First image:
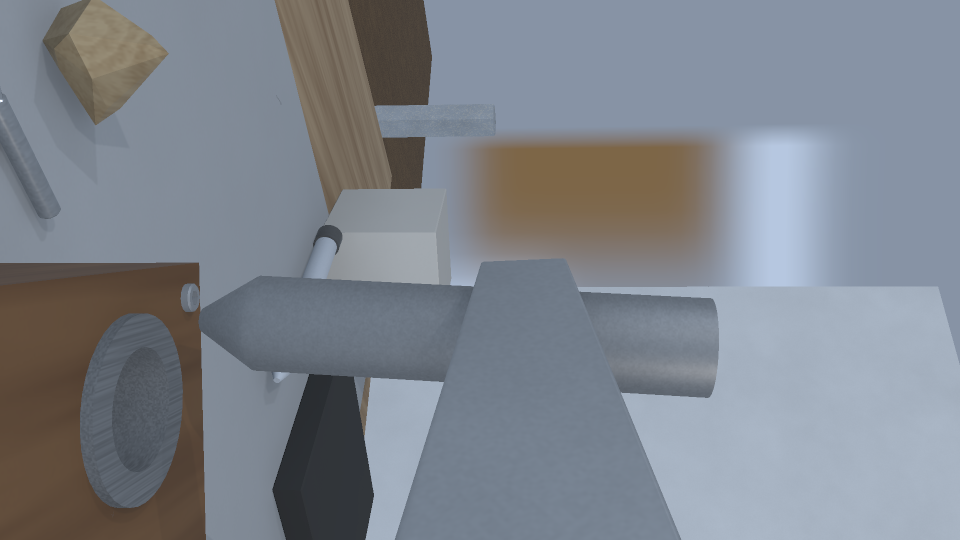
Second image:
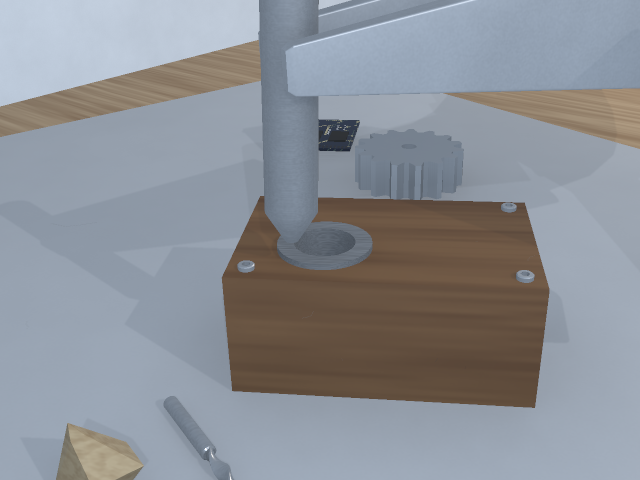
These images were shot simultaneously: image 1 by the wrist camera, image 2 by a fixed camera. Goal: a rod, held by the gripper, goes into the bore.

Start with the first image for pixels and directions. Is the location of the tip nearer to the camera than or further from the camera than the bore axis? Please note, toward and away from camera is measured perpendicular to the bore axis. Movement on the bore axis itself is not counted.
Further
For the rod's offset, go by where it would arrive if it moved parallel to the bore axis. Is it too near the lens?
No
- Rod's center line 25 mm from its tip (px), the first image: [369, 329]
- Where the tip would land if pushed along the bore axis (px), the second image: [292, 260]
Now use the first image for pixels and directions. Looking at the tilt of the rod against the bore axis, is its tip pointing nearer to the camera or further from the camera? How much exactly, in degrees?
Further, 1°
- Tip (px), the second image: [291, 240]
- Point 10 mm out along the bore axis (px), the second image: [323, 209]
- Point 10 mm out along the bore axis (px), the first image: [212, 409]
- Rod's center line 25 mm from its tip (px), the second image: [290, 150]
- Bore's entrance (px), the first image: [142, 408]
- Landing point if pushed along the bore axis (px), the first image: [163, 319]
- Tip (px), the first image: [203, 319]
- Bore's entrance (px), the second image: [324, 241]
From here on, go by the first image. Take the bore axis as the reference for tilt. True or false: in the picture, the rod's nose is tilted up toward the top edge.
True
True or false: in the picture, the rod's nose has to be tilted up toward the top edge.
False
